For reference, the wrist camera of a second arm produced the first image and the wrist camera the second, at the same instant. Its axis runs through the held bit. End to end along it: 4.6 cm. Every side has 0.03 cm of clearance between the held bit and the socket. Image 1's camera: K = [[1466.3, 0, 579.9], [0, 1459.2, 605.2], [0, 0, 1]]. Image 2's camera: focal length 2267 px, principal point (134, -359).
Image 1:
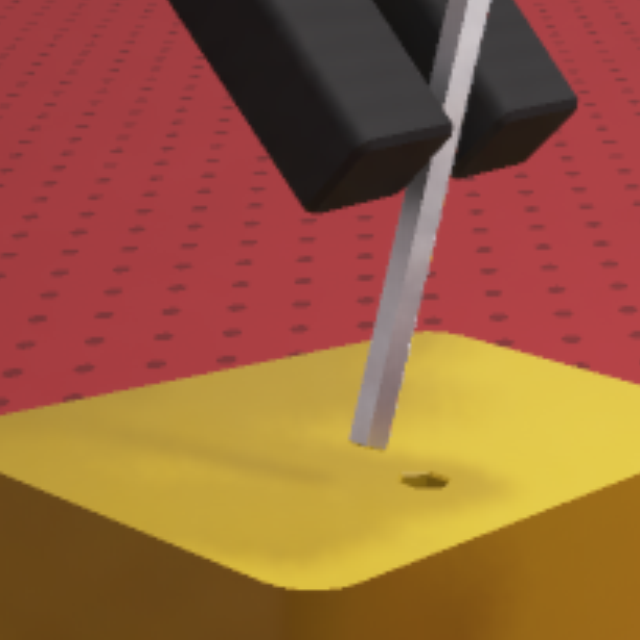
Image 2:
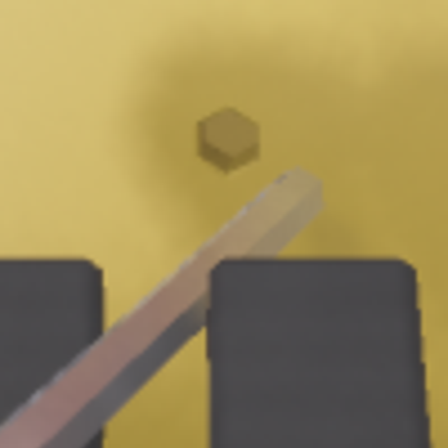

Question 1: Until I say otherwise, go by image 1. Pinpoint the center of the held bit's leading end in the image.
(367, 446)
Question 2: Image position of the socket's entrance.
(423, 479)
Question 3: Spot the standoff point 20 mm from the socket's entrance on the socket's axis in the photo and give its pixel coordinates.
(441, 211)
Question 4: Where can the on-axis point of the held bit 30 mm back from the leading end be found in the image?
(463, 27)
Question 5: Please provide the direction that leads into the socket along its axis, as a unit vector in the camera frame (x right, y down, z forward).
[-0.11, 0.91, 0.40]
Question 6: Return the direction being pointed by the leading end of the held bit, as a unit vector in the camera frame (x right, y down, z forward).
[-0.25, 0.95, 0.18]
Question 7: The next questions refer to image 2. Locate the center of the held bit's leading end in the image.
(300, 192)
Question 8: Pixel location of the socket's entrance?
(227, 142)
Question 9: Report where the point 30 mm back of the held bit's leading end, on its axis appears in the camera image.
(98, 383)
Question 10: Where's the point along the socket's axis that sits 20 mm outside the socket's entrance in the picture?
(198, 255)
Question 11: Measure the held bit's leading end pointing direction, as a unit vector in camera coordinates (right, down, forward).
[0.37, -0.06, 0.93]
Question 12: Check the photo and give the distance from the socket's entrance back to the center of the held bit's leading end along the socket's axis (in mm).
3.1 mm
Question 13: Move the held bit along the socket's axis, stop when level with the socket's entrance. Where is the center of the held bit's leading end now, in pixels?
(303, 176)
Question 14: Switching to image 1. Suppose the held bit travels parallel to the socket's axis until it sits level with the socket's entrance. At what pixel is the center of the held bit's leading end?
(365, 485)
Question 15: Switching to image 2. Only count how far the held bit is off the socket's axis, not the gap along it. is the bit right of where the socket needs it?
yes
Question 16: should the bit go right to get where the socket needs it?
no
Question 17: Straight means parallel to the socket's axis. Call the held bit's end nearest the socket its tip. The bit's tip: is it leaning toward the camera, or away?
toward
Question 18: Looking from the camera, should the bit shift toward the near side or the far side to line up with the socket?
Near side
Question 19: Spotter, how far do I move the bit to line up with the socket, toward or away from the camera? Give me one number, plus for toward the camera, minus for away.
+1.0 mm
